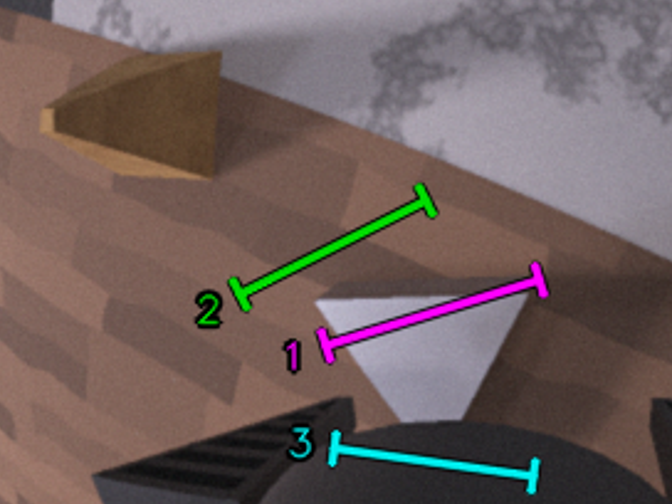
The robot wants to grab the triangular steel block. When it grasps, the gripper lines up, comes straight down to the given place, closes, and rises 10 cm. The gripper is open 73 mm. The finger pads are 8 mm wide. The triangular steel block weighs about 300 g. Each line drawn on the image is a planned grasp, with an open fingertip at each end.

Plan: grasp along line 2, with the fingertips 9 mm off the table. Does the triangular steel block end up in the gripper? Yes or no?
No
